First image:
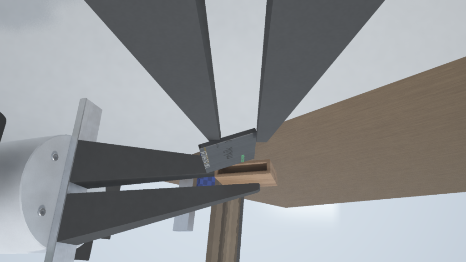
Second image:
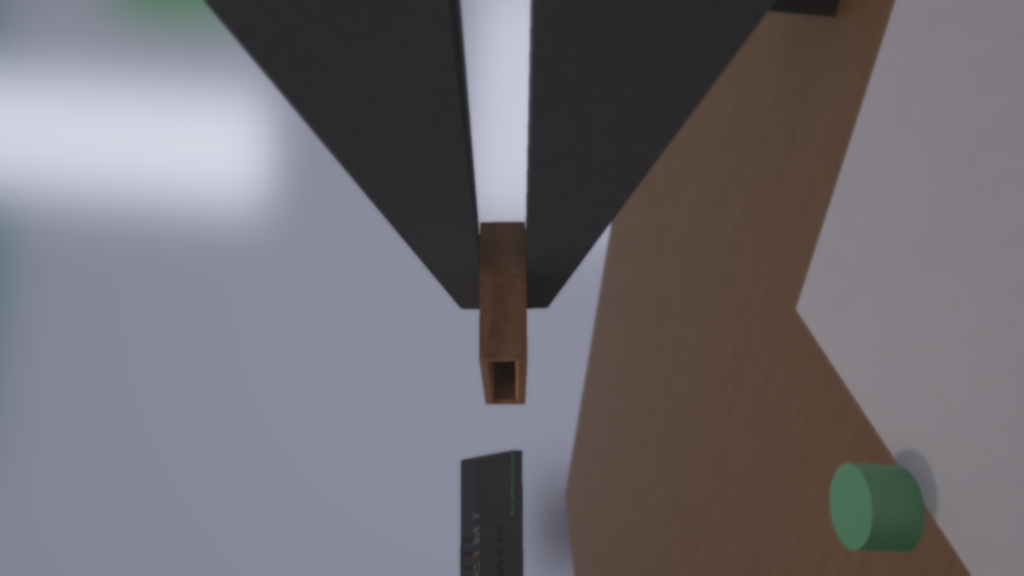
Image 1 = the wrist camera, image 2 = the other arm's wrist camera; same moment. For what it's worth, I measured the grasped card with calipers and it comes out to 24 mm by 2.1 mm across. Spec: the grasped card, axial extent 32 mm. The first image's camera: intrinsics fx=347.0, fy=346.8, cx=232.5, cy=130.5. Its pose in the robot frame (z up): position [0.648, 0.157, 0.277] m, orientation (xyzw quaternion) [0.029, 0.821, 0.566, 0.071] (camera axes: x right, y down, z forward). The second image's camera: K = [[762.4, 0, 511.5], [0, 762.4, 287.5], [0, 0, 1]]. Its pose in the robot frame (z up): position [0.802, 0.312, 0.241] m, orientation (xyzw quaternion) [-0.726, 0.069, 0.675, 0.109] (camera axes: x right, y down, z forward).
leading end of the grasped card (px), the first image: [230, 164]
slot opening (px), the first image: [241, 168]
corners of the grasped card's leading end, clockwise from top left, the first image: [205, 169], [252, 154], [254, 158], [206, 173]
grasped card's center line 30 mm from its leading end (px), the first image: [227, 140]
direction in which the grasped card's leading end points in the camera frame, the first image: [0.02, 0.41, 0.91]
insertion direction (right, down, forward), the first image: [0.26, 0.40, 0.88]
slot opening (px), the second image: [504, 384]
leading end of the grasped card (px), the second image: [494, 454]
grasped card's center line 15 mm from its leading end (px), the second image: [494, 549]
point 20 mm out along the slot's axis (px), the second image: [505, 503]
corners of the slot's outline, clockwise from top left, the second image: [491, 362], [515, 362], [515, 402], [495, 402]
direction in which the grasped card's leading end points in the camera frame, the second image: [-0.01, -0.99, 0.15]
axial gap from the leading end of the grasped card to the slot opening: 12.5 mm
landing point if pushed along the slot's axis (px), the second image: [494, 379]
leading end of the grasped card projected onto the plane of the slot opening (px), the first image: [236, 171]

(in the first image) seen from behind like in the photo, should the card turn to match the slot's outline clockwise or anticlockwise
clockwise

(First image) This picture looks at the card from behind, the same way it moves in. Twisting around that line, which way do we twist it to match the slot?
Clockwise.

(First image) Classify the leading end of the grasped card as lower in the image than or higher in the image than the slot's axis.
lower

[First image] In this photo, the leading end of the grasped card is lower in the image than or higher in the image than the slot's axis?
lower

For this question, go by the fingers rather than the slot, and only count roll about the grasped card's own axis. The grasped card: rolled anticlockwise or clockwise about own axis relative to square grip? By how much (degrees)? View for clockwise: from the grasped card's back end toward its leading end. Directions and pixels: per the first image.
anticlockwise, 18°

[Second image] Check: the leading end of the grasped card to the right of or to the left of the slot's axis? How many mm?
left, 1.8 mm

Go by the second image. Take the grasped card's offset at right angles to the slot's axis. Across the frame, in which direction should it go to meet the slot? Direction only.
right
